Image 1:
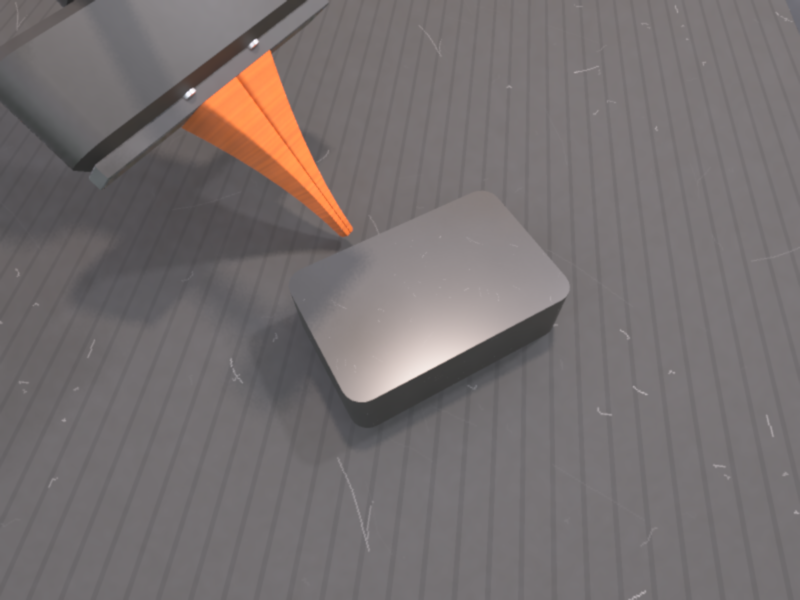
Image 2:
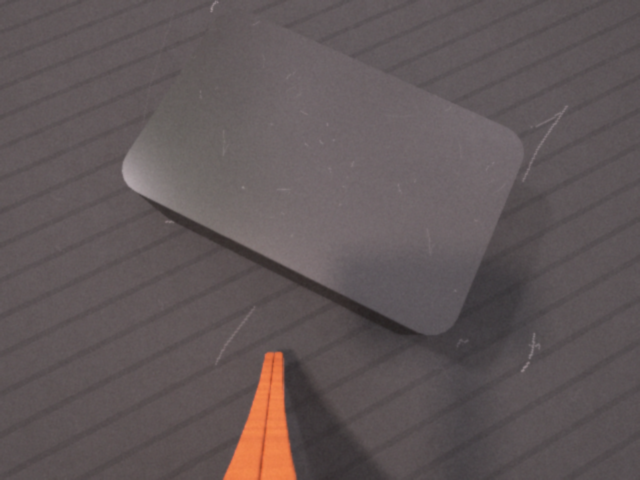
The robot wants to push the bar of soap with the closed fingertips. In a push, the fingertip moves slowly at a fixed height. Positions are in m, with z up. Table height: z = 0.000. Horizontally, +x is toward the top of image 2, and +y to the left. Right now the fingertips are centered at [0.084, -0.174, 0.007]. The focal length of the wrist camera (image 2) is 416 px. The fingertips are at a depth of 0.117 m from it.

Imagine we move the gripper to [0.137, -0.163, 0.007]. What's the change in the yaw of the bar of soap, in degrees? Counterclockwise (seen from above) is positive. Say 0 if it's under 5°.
-24

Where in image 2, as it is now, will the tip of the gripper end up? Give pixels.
[242, 179]

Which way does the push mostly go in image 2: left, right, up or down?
up

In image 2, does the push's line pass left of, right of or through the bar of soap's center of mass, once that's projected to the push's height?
Left of it

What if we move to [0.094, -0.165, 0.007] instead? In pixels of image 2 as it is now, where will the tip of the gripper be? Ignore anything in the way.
[241, 322]

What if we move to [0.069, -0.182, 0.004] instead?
[302, 415]

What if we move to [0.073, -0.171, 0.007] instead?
[262, 398]
